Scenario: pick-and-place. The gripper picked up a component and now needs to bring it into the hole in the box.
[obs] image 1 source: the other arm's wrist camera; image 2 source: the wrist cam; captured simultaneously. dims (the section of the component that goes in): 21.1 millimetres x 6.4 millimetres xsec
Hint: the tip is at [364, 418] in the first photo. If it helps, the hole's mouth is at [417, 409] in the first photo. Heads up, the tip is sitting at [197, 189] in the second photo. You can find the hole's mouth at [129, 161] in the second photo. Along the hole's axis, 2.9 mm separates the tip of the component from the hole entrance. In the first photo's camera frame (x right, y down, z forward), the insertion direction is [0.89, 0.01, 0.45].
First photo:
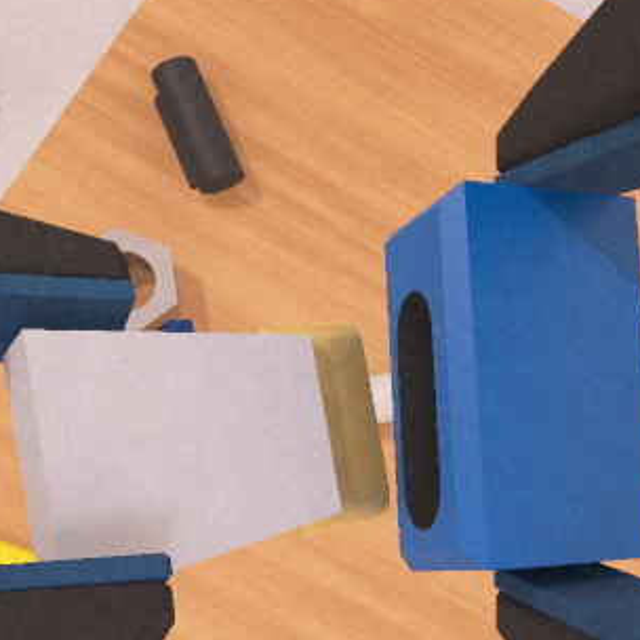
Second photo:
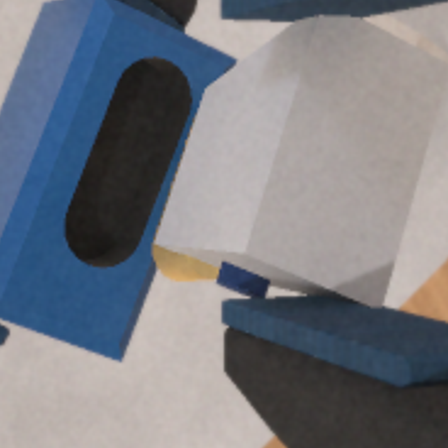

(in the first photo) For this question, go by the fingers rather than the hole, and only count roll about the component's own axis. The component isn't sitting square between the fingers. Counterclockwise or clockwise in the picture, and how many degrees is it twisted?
Clockwise, 23°
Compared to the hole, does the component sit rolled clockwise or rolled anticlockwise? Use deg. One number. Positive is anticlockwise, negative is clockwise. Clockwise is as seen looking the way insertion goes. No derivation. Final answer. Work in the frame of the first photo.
-1
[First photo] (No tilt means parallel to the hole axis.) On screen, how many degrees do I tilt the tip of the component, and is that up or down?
8°, down
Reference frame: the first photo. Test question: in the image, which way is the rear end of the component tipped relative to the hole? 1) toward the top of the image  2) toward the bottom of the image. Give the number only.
2
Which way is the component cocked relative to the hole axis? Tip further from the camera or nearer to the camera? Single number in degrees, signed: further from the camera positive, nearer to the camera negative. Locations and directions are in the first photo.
5
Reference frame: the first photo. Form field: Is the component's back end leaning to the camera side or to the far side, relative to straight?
The back end leans 5° to the camera side.
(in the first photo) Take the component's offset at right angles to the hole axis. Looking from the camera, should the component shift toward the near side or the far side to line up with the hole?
Near side
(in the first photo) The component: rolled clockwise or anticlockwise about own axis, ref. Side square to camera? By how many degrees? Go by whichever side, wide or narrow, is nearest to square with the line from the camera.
3° anticlockwise
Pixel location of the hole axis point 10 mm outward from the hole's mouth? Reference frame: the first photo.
[320, 410]
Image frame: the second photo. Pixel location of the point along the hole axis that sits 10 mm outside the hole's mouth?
[165, 167]
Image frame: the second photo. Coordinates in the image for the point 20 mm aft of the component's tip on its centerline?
[284, 169]
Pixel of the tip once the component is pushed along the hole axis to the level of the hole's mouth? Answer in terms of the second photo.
[186, 187]
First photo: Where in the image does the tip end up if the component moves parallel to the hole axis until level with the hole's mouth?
[390, 418]
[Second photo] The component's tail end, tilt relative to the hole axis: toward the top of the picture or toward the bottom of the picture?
up
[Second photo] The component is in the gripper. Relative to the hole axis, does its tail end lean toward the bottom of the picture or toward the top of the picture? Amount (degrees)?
9° up
